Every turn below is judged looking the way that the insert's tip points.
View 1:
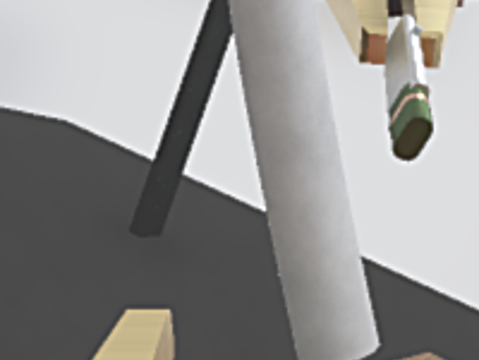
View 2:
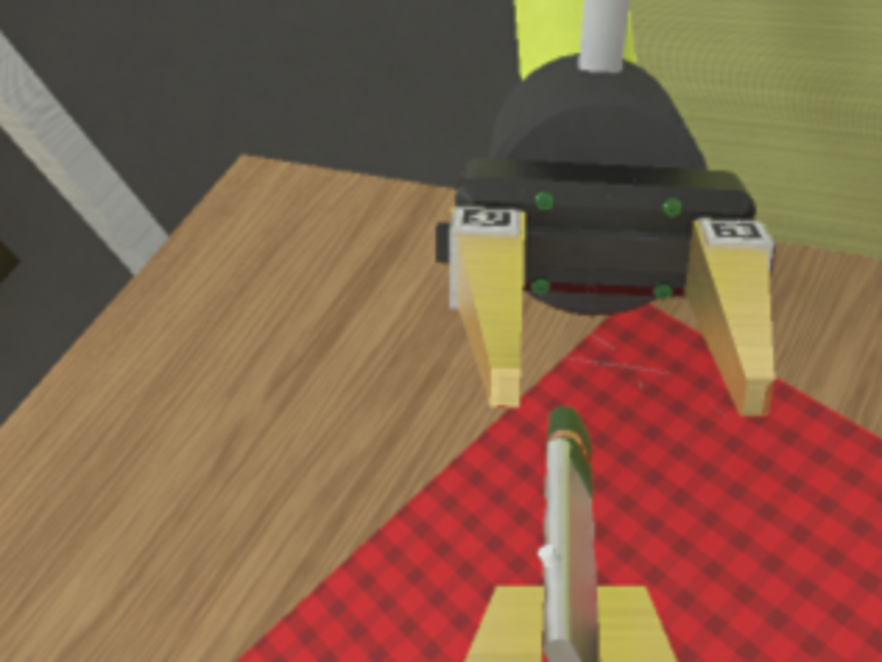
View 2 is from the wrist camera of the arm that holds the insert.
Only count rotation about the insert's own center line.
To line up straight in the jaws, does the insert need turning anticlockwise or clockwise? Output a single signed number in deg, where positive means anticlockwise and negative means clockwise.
-24
